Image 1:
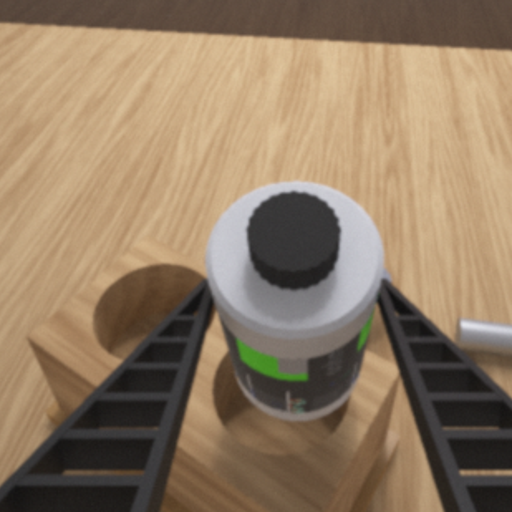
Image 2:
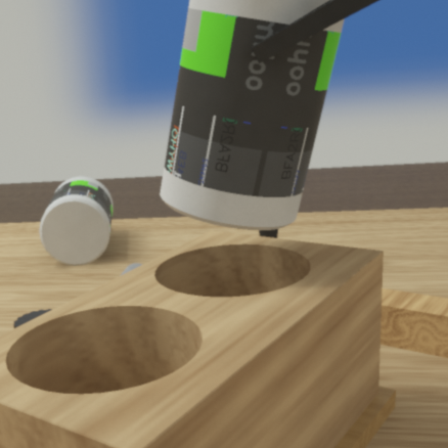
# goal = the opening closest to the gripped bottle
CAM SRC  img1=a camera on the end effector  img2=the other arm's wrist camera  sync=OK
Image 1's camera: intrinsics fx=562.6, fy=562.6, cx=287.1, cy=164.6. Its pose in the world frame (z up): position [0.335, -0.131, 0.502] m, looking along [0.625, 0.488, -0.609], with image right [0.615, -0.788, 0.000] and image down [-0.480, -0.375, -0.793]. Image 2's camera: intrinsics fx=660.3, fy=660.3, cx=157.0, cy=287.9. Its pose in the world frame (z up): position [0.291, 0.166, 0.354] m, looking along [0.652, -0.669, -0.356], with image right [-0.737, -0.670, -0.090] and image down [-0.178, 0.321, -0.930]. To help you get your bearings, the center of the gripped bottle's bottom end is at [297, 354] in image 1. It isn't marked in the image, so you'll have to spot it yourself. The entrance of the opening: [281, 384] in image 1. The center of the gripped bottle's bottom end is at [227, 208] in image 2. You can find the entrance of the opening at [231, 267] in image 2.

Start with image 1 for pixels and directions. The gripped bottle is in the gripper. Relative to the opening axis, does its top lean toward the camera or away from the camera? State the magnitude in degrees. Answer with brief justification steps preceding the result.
If it were straight, the gripped bottle would be seen about 34° from end-on
It's seen about 20° from end-on
Its top leans 34 - 20 = 14° toward the camera, so its lower end points away from the camera
Answer: 14° toward
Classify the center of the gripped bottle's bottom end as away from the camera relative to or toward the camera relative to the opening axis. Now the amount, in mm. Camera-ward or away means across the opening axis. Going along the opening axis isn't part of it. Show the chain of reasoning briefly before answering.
Image 1: lower end at [297, 354], opening at [281, 384]
Image 2: lower end at [227, 208], opening at [231, 267]
Let g be the gap along the axis, d the offset away from image 1's camera, and s the offset to the right in image 1
s ≈ 7.2 mm
In image 1 it looks 12.4 mm out along the axis: 0.52 g + 0.86 d - 0.02 s = 12.4
In image 2 it looks 24.5 mm out along the axis: 0.94 g + 0.33 s = 24.5
Solving: g = 23.5 mm, d = 0.4 mm
Answer: 0.4 mm away
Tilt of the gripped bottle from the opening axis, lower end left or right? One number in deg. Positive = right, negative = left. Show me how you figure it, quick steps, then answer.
Lower end at [297, 354]
50 mm back along its center line: [296, 305]
If it were straight, that would be at [299, 277]
The difference has a component of 3.2 px left
At about 2.65 px/mm, that's 3.2 / 2.65 = 1.2 mm
Its top leans asin(1.2 / 50) = 1° that way, so its lower end points right
Answer: 1
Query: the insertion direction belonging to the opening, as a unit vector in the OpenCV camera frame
[0.00, 0.79, 0.61]
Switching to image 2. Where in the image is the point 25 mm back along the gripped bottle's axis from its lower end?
[238, 148]
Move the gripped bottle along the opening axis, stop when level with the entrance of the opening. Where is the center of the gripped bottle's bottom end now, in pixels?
[230, 262]
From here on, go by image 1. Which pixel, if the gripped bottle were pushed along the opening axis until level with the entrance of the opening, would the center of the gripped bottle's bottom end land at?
[297, 383]
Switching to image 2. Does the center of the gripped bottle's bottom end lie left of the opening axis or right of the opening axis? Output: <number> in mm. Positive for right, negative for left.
-0.5
